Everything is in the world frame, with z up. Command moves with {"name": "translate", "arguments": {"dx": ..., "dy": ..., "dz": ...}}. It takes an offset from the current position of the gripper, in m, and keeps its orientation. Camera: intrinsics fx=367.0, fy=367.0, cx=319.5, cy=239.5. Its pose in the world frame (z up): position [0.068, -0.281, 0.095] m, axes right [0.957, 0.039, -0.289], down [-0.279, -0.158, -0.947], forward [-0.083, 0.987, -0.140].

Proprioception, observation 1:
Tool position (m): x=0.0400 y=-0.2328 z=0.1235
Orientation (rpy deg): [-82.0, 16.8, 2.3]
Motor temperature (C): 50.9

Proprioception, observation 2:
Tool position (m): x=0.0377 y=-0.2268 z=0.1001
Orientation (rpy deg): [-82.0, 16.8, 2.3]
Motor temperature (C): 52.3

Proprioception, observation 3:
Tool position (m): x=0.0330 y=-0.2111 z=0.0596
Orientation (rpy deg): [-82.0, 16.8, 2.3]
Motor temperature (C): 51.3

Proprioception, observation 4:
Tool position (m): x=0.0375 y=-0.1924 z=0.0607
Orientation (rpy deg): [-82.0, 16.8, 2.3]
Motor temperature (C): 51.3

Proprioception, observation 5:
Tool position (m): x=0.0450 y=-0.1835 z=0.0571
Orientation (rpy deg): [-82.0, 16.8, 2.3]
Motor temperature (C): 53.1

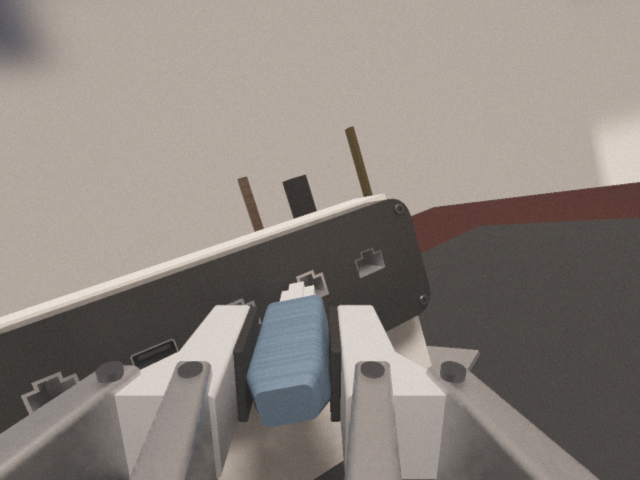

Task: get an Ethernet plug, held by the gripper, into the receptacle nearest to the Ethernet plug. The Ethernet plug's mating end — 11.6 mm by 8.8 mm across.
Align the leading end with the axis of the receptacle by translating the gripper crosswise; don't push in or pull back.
{"name": "translate", "arguments": {"dx": 0.0050, "dy": 0.0026, "dz": -0.0003}}

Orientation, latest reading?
[-82.0, 16.8, 2.3]
